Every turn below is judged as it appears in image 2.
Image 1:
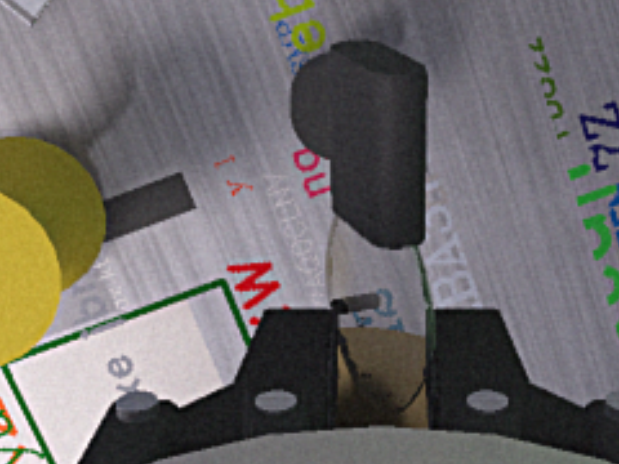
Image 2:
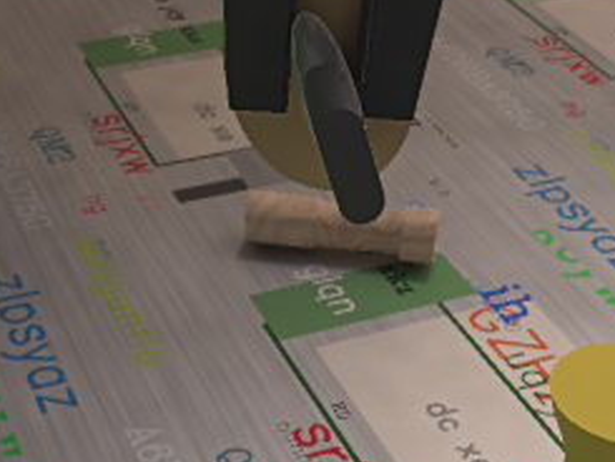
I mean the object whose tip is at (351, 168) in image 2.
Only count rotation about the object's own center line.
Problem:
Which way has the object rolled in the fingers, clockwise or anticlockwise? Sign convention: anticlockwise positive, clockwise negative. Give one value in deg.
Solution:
24.0
